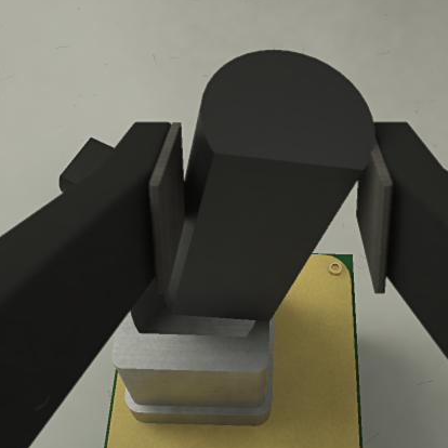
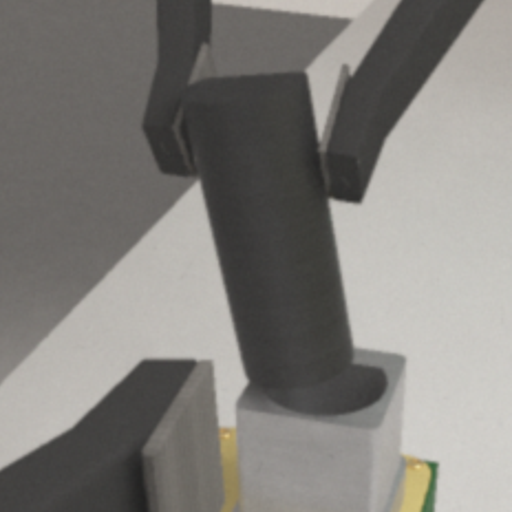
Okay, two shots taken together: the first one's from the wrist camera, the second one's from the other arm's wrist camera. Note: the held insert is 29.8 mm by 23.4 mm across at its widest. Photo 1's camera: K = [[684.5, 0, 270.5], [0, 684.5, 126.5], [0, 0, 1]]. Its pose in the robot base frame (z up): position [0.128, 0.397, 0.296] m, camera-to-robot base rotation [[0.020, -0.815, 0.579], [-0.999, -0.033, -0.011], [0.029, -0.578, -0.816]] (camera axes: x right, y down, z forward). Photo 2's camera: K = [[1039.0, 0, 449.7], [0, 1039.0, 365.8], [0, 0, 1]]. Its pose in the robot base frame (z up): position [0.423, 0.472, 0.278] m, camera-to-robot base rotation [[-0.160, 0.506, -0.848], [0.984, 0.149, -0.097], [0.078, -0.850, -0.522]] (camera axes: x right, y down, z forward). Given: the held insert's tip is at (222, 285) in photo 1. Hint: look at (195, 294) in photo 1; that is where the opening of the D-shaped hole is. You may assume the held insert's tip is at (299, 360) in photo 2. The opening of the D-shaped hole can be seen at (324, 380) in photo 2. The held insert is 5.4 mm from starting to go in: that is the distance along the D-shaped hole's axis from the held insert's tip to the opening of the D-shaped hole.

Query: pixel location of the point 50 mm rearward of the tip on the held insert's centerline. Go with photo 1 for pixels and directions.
(261, 187)

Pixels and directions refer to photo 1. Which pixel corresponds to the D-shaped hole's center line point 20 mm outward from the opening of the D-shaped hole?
(190, 262)

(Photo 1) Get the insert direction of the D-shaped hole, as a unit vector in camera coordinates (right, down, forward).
[-0.03, 0.58, 0.82]

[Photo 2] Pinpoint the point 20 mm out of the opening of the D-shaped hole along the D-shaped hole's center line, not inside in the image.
(326, 315)

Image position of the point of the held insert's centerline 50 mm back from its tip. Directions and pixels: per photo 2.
(263, 181)

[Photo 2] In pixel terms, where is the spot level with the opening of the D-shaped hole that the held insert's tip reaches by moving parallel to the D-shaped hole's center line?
(299, 377)

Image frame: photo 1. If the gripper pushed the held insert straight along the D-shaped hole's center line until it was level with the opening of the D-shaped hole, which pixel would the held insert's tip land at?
(222, 293)

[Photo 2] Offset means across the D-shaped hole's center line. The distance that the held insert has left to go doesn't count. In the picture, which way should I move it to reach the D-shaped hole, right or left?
right

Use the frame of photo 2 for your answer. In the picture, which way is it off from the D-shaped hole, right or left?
left

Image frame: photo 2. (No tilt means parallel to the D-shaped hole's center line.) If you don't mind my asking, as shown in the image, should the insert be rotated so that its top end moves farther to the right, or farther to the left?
Its top end should move 10° farther to the right.

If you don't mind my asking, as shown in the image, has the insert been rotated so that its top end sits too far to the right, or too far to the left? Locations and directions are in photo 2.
Its top end sits 10° too far to the left.

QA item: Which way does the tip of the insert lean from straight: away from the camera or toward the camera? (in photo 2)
The tip leans 3° toward the camera.

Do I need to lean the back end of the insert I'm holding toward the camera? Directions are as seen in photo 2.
Yes.

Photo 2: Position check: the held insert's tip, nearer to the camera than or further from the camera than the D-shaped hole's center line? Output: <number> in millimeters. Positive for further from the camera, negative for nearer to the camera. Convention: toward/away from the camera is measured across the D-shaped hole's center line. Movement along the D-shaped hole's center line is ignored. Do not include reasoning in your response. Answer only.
+1

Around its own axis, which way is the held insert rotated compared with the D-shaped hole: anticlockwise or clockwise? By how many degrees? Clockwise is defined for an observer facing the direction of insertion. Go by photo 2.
Anticlockwise, 1°

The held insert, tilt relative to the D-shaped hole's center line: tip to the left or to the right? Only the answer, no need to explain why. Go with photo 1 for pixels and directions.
Left

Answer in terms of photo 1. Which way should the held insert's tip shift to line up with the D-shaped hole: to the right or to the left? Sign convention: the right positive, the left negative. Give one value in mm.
-7
